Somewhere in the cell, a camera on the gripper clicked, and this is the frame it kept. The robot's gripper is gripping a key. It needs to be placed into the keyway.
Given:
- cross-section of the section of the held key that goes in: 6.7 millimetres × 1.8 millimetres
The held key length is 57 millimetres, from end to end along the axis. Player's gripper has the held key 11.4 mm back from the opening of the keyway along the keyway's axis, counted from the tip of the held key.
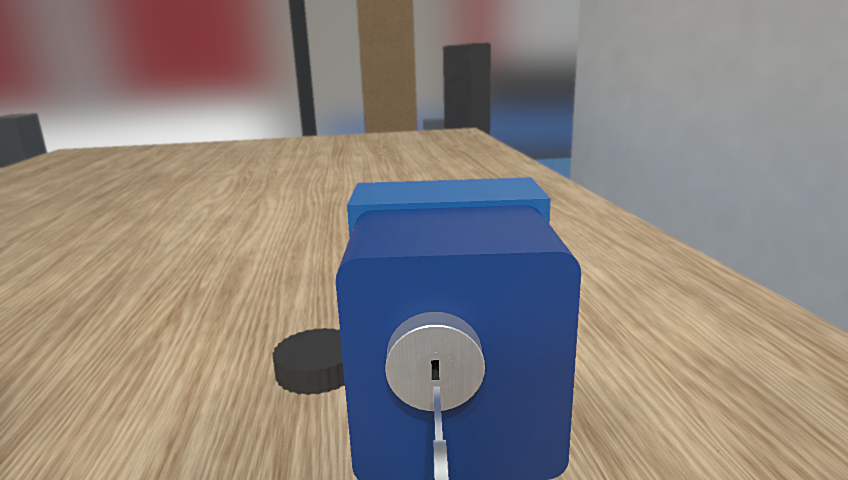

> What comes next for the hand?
It's lined up and straight, so push it straight in.
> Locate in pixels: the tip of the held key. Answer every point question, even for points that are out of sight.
(436, 390)
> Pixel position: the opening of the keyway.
(435, 370)
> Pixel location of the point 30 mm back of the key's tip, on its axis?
(439, 460)
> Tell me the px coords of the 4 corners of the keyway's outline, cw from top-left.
(431, 360), (438, 359), (439, 379), (431, 380)
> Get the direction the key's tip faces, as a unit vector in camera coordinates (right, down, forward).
[-0.01, -0.32, 0.95]
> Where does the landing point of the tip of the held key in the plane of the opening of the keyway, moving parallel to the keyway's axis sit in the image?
(435, 369)
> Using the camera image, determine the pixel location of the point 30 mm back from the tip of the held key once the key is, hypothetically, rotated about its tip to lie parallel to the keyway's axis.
(440, 460)
